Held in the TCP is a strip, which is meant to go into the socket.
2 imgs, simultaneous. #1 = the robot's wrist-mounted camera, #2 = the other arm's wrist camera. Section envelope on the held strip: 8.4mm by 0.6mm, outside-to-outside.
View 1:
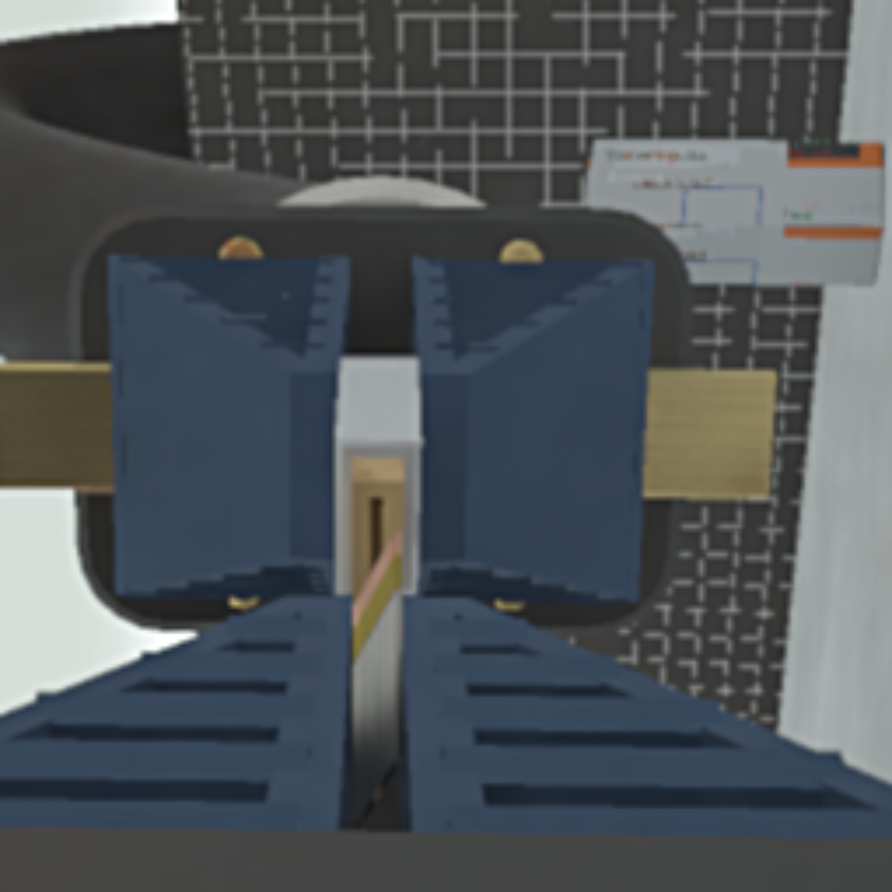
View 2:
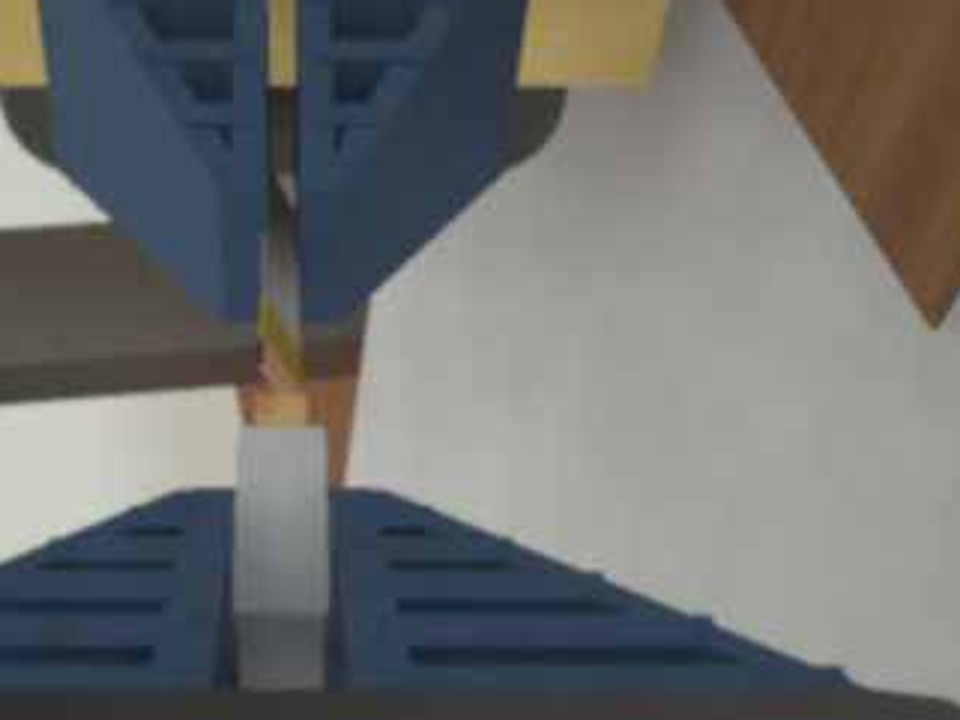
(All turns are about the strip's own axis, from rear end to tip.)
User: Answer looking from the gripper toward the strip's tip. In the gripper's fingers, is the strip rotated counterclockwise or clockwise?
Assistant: Clockwise

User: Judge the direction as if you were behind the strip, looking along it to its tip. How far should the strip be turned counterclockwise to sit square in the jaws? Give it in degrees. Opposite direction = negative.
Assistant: 25
